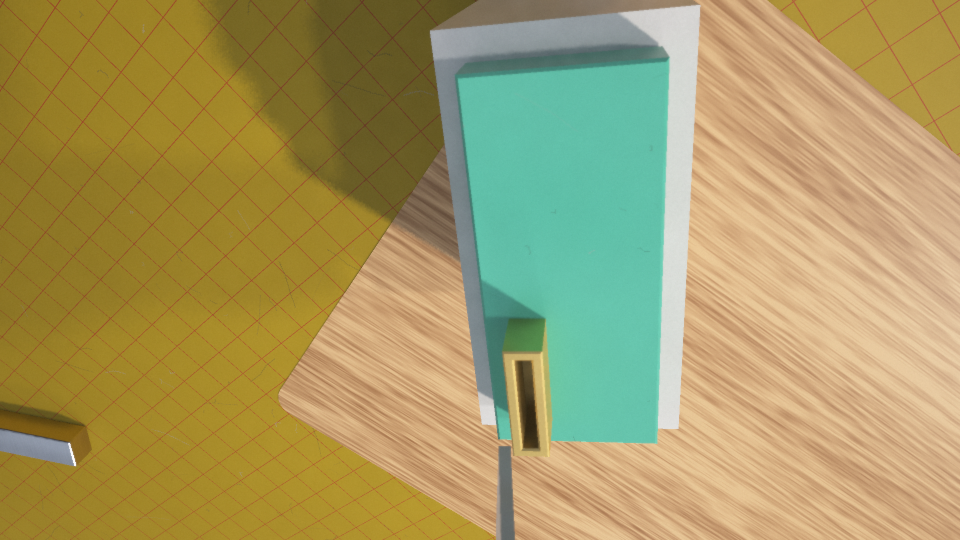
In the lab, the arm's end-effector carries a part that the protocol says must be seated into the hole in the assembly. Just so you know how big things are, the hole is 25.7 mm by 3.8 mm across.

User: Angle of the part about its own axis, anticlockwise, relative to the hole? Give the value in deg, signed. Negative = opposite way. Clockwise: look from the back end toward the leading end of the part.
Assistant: -7

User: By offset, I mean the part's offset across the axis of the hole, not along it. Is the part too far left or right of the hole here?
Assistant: left

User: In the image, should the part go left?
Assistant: No

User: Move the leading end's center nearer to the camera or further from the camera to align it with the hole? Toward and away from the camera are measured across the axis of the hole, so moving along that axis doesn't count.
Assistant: Further

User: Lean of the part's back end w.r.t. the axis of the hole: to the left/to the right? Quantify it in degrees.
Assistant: Right, 9°

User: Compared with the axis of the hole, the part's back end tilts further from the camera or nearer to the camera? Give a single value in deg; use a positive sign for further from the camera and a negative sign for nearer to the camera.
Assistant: 5

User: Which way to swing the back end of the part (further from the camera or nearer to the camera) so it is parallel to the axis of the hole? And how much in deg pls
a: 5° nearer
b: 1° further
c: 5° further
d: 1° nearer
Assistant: a

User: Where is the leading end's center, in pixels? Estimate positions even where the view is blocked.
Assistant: (502, 490)

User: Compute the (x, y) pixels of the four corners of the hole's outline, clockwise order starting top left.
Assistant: (514, 361), (531, 361), (538, 450), (522, 449)

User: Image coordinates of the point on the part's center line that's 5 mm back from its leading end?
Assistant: (503, 514)

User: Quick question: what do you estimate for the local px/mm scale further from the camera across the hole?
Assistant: 3.4

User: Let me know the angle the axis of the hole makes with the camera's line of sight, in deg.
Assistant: 40°

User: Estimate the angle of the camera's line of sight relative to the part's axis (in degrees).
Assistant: 53°

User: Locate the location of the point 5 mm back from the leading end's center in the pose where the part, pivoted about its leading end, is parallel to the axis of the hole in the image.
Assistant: (499, 512)

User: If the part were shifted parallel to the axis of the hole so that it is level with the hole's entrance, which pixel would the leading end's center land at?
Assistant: (518, 383)

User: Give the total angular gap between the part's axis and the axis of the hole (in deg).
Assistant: 10°
